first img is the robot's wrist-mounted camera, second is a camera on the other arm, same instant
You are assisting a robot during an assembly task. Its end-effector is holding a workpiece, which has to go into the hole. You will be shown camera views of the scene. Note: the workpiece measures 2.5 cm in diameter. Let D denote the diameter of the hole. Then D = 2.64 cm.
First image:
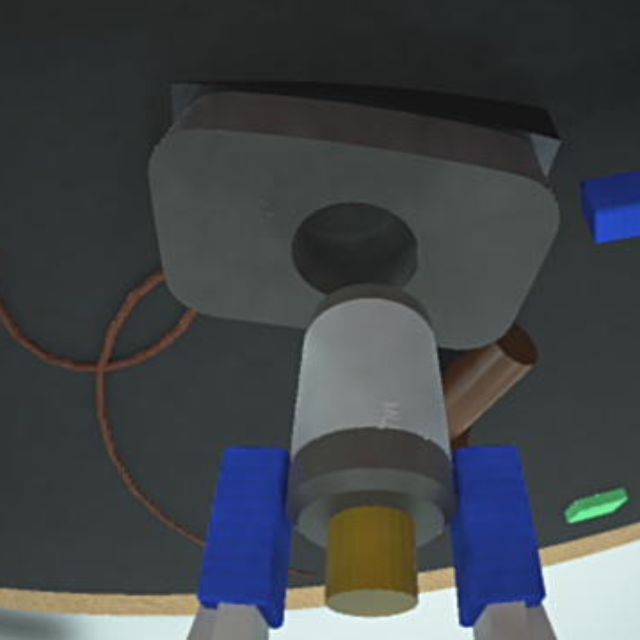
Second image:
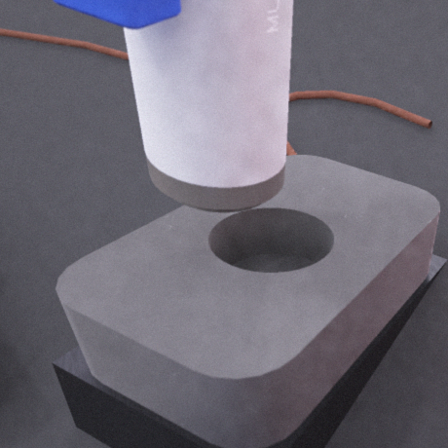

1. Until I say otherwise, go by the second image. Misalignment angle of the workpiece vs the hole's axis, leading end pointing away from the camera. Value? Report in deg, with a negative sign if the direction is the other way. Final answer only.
6.3
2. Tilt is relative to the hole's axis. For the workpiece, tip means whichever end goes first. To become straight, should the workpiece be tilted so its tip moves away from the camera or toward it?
It should be tilted so its tip moves toward the camera.
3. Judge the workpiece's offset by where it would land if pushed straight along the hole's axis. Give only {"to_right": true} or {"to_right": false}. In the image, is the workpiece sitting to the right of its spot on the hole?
{"to_right": false}
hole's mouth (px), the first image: x=354, y=255
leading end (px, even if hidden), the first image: x=369, y=328
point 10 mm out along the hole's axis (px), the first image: x=351, y=289
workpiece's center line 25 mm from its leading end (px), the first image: x=370, y=427
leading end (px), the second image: x=219, y=181
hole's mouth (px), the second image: x=272, y=237
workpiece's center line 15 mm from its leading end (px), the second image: x=215, y=104
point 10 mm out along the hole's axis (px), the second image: x=269, y=193
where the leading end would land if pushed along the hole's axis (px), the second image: x=226, y=234
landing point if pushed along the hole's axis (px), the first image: x=372, y=288
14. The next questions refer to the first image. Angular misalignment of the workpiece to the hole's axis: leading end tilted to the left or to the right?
left
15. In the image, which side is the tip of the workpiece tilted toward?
Left
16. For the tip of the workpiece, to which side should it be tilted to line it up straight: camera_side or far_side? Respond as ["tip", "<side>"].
["tip", "camera_side"]
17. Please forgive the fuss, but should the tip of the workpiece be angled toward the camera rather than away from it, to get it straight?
Yes
